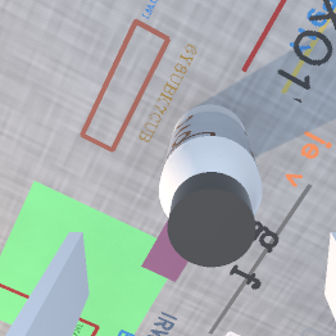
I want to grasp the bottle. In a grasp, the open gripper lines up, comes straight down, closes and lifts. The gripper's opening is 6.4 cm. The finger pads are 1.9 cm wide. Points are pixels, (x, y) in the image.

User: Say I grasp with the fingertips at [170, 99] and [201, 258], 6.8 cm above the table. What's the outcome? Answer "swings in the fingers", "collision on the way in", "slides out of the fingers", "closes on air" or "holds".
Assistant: holds
